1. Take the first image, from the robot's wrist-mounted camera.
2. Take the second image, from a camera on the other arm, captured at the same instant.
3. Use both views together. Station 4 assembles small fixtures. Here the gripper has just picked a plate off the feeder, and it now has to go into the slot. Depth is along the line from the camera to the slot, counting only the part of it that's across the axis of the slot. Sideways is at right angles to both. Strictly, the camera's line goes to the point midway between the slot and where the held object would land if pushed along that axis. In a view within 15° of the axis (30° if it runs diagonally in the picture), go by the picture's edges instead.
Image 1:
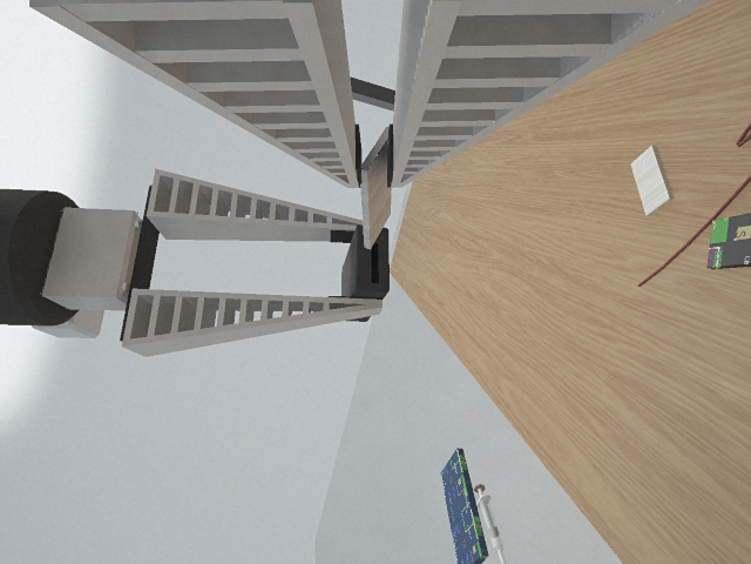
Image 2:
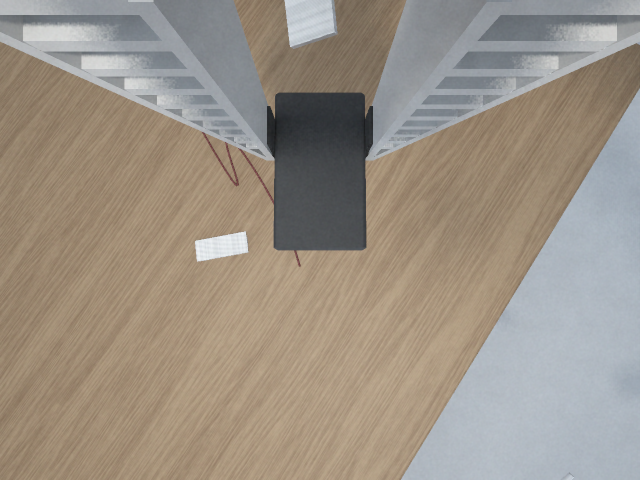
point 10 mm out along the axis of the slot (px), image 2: [326, 80]

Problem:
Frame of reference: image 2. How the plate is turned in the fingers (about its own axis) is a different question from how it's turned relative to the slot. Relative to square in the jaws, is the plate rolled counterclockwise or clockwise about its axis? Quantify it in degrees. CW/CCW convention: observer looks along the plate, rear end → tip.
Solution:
clockwise, 27 deg
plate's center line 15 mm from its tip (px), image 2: [309, 3]
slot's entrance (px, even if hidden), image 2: [326, 103]
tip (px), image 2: [313, 41]
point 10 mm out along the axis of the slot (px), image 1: [378, 255]
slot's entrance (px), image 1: [375, 262]
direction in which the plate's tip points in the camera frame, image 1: [0.01, 0.43, 0.90]

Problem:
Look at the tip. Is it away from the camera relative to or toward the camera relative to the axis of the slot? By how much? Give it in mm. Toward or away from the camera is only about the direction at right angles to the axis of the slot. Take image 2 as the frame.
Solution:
toward, 3.6 mm

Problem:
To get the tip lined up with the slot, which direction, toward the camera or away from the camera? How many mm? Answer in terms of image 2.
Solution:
away, 3.6 mm

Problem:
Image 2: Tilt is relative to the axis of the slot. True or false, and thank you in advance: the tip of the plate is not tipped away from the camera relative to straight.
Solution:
False

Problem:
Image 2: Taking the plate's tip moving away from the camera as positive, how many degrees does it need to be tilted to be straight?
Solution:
-11°
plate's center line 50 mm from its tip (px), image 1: [377, 155]
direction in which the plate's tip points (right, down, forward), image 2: [0.11, 0.99, 0.10]
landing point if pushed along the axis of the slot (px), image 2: [313, 99]
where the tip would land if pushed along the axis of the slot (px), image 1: [368, 252]
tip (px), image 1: [377, 230]

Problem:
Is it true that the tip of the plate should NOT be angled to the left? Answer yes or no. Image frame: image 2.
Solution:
no

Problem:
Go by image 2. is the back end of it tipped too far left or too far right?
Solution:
left

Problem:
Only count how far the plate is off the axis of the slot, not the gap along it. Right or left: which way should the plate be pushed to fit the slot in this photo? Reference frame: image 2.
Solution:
It should be pushed to the right.

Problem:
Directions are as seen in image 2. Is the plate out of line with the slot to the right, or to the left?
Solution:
left
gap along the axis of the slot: 25.5 mm

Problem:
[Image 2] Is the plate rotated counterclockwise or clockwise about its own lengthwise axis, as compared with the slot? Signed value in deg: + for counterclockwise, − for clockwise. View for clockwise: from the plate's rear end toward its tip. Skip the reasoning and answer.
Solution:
-27

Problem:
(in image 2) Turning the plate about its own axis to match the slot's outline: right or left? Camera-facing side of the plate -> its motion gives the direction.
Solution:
right

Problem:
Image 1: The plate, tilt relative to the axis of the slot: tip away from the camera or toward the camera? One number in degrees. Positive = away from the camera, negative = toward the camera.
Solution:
-1

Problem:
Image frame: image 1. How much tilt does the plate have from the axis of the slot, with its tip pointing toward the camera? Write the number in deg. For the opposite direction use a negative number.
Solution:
1
